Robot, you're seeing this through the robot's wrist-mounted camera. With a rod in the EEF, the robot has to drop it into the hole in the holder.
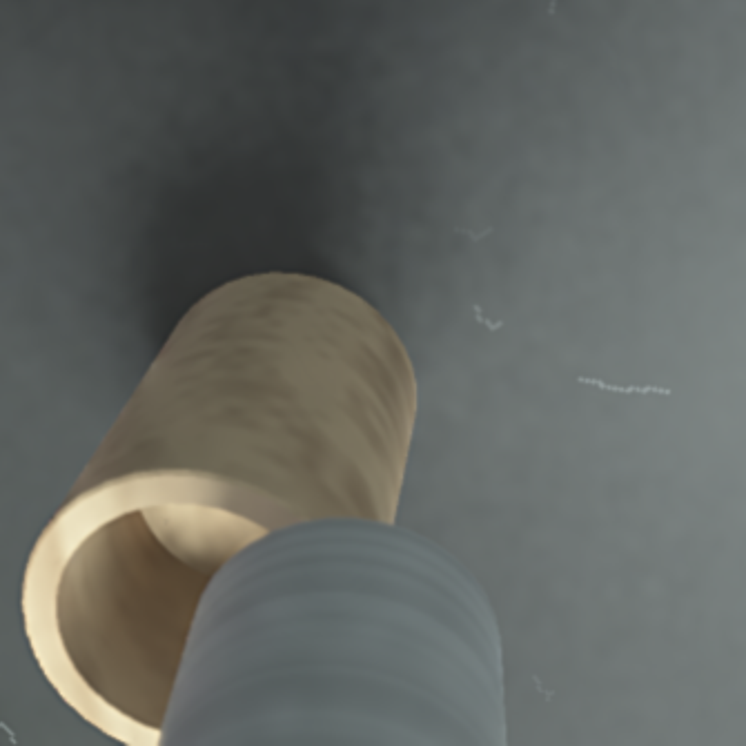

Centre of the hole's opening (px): (193, 626)
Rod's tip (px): (346, 650)
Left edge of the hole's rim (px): (58, 584)
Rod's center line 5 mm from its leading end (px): (341, 690)
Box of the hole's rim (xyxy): [55, 504, 332, 739]
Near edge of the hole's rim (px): (227, 511)
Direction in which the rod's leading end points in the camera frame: [0.01, -0.33, 0.94]
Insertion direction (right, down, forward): [0.08, -0.33, 0.94]
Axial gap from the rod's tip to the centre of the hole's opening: 10 mm
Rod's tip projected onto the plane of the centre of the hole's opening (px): (361, 581)
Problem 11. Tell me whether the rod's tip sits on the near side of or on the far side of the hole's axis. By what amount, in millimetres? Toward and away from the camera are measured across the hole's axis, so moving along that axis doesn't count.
11 mm to the near side
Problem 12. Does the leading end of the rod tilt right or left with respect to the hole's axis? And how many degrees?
4° left
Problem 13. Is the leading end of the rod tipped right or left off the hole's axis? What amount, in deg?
4° left
